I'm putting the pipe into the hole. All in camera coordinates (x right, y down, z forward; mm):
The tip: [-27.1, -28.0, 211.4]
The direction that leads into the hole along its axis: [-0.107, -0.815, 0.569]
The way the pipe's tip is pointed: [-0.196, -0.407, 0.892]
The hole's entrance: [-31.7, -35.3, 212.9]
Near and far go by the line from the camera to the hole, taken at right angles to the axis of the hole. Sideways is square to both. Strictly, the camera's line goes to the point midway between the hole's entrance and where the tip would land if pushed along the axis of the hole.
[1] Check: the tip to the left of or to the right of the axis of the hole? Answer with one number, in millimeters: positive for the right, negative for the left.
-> 4.0
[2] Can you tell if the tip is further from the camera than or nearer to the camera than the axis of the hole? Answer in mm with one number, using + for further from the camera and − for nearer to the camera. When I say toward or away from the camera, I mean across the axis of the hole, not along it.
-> 2.6
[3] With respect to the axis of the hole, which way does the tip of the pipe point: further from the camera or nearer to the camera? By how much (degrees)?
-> Further, 30 degrees
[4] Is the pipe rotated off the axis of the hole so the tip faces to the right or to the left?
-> Left
